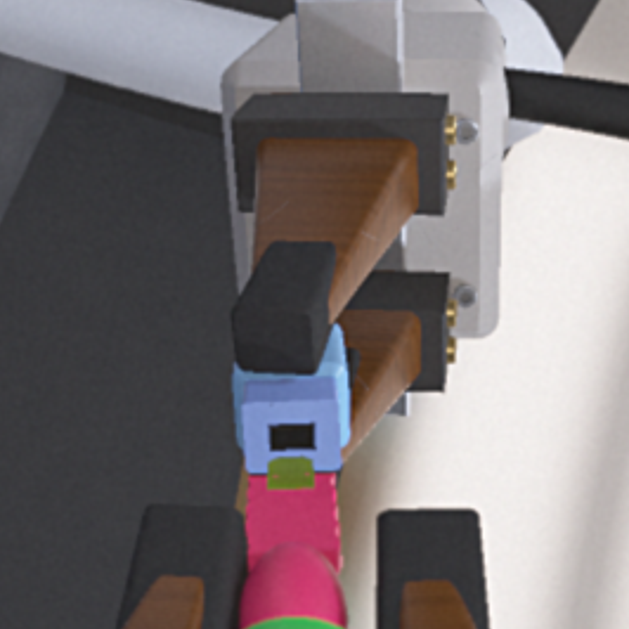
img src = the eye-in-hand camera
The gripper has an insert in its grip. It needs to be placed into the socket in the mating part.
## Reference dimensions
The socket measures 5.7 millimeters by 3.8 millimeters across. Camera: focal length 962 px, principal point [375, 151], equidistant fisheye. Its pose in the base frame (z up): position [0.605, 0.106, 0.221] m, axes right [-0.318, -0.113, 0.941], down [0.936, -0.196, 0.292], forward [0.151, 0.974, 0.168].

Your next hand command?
It's lined up and straight, so push it straight in.
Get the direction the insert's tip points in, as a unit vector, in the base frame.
[0.00, 1.00, 0.03]
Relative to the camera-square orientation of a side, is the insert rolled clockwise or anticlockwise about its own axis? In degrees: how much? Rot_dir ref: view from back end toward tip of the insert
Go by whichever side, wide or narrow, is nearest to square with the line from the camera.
anticlockwise, 2°
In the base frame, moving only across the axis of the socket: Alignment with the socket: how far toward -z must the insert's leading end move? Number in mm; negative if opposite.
-0.1
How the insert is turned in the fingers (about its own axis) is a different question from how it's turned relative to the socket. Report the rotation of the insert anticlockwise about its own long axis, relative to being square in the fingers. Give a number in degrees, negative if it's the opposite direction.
0
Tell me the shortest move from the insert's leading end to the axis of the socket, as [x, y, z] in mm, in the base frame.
[-0.1, 0.0, 0.1]
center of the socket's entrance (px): [292, 437]
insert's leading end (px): [291, 462]
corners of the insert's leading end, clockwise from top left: [278, 456], [303, 455], [304, 469], [279, 469]
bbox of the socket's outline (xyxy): [267, 422, 316, 451]
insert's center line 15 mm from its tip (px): [292, 533]
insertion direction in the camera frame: [-0.09, -0.19, 0.98]
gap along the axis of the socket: 6.4 mm
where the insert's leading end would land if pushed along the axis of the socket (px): [290, 437]
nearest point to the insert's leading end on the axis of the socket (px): [292, 462]
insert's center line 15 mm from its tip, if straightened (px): [292, 533]
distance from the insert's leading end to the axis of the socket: 0.1 mm
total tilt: 0°
